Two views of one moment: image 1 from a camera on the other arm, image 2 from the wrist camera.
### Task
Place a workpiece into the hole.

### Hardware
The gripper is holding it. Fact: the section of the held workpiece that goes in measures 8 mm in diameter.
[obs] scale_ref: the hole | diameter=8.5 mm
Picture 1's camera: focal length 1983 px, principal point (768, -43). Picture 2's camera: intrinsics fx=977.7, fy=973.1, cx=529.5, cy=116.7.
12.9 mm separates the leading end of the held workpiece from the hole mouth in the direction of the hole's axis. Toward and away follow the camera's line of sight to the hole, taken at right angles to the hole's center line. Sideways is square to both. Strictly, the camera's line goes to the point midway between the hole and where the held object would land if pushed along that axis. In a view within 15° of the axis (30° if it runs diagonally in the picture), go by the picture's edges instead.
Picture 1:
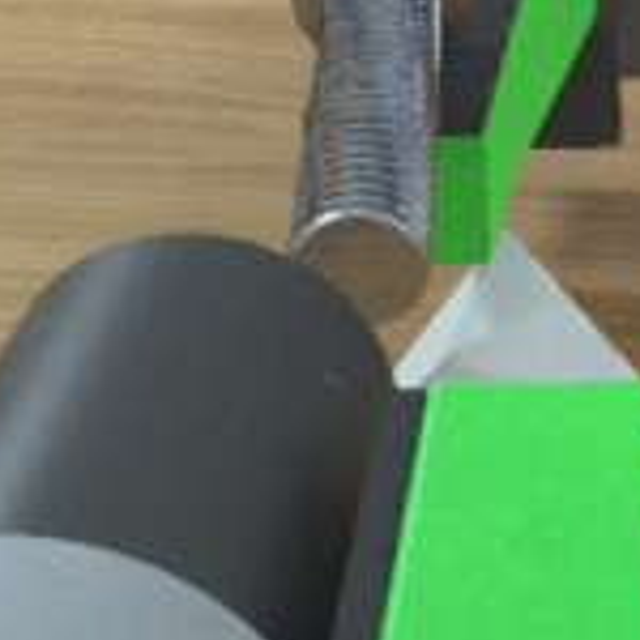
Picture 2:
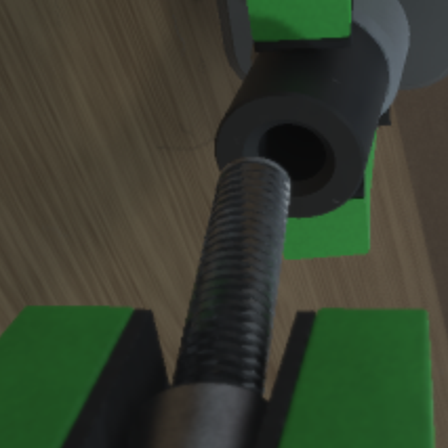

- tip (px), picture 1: (358, 273)
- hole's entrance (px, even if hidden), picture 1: (205, 401)
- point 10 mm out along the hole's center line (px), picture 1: (252, 294)
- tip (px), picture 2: (255, 182)
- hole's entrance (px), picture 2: (289, 158)
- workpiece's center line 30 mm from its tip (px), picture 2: (214, 408)
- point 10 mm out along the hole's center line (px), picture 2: (270, 205)
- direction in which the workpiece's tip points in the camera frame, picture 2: [-0.11, -0.59, 0.80]
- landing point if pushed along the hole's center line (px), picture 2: (281, 124)
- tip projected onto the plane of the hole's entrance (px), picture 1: (311, 408)
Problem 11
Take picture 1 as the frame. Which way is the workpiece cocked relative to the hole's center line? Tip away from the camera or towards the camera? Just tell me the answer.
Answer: away
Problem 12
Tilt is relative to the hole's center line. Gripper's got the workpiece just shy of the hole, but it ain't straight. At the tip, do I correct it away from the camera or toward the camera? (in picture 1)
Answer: Toward
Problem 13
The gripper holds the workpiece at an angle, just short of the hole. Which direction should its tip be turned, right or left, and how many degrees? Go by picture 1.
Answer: Left, 8.7 degrees
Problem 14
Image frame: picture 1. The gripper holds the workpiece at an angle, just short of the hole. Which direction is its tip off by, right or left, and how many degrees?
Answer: Right, 8.7 degrees
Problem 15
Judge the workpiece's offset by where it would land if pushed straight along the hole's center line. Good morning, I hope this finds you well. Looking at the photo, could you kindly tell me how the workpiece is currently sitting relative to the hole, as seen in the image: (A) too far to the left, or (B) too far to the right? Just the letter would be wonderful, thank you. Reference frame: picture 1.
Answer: B
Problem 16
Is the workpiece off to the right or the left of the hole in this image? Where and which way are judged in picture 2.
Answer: The left
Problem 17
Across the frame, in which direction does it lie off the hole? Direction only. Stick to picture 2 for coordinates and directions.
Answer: left
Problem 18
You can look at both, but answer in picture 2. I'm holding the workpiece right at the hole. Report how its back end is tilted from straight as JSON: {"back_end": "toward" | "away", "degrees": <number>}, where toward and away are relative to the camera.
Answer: {"back_end": "away", "degrees": 3.4}
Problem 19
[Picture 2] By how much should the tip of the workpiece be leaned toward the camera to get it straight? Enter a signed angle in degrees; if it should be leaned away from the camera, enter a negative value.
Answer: -3.4°
